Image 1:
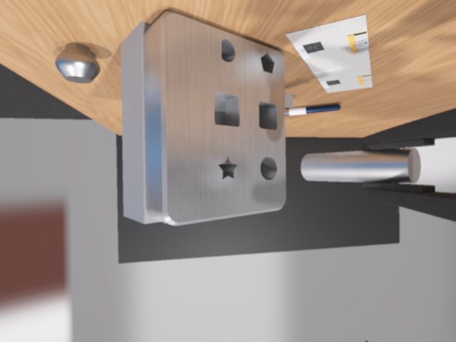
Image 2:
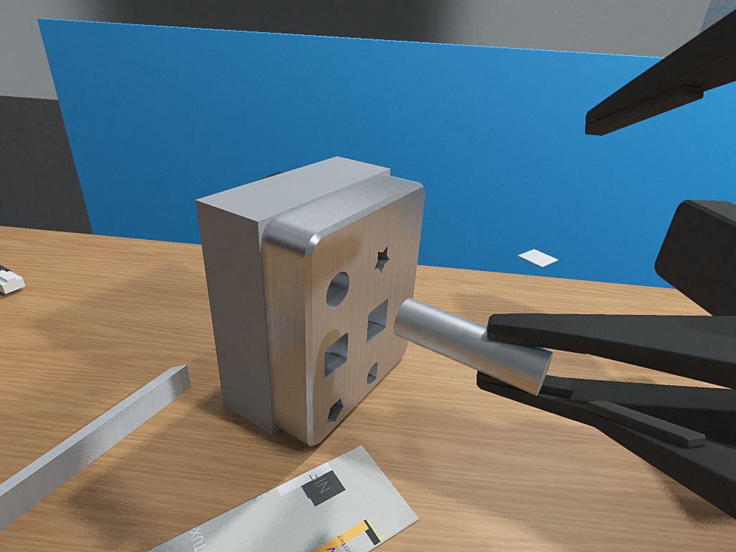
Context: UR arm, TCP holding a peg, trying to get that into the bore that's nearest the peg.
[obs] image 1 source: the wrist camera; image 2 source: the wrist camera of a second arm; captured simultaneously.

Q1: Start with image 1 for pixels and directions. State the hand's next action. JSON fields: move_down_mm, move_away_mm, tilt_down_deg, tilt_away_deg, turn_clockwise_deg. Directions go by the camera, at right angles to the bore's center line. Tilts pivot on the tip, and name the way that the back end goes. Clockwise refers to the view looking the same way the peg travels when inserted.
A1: {"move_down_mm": 0.2, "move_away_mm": -0.2, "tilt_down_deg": 0, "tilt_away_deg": 0, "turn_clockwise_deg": 0}
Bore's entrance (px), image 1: [268, 168]
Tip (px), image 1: [309, 167]
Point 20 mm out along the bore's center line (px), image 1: [296, 167]
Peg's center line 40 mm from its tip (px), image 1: [392, 165]
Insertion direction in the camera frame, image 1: [-0.62, 0.00, 0.78]
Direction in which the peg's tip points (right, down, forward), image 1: [-0.62, 0.00, 0.78]
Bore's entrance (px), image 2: [338, 290]
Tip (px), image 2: [403, 317]
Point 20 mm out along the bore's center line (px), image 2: [384, 308]
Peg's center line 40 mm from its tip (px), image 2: [519, 363]
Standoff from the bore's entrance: 28.1 mm
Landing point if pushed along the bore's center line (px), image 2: [337, 290]
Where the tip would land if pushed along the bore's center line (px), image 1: [269, 167]
